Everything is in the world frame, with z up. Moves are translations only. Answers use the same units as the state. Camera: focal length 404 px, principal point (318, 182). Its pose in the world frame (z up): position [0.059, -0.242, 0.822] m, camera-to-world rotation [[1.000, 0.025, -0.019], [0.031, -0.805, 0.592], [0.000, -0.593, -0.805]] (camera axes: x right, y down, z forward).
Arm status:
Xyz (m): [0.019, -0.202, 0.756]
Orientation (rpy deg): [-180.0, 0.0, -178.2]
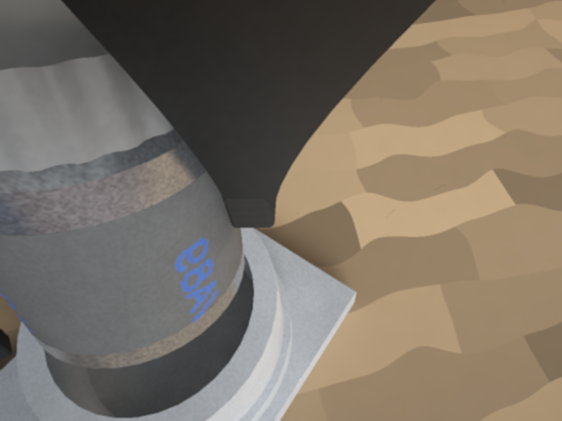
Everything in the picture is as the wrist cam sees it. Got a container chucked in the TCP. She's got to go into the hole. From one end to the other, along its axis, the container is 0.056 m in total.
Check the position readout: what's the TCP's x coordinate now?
0.019 m

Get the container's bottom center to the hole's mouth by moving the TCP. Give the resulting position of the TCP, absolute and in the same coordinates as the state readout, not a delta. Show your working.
Now at [0.019, -0.202, 0.756]
Move by [-0.001, -0.002, -0.010]
x: 0.019 - 0.001 = 0.018
y: -0.202 - 0.002 = -0.204
z: 0.756 - 0.010 = 0.746
Answer: [0.018, -0.204, 0.746]

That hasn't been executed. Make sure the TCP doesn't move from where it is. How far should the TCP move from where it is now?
[0.000, 0.000, 0.000]
